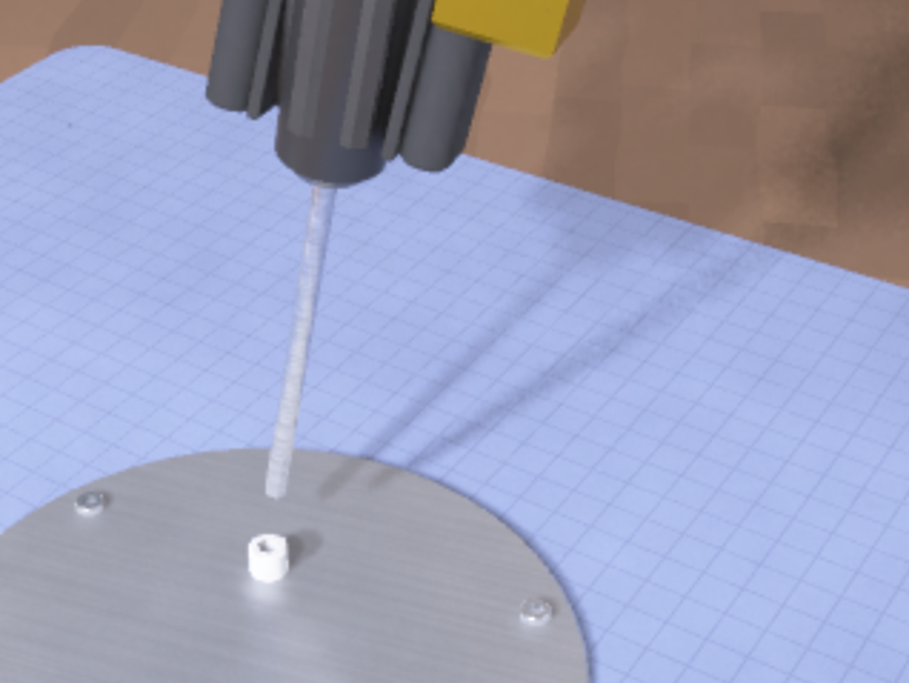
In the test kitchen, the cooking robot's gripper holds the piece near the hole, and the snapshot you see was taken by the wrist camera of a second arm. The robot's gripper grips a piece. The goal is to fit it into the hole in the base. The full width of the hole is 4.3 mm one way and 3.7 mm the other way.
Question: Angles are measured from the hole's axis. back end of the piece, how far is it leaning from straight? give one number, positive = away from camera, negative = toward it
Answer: -4.2°
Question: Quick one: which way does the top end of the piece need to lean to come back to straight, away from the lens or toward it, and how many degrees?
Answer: Away from the lens, 4.2°
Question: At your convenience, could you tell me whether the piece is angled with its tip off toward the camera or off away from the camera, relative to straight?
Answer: Away
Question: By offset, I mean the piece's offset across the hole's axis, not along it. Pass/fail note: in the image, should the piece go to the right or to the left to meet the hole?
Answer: To the left
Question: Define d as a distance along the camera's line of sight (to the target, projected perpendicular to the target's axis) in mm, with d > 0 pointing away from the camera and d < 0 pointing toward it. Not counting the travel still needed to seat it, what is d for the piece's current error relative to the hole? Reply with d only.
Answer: 4.4
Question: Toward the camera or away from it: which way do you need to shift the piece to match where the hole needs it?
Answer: Toward
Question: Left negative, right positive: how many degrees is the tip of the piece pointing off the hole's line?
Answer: -9.0°
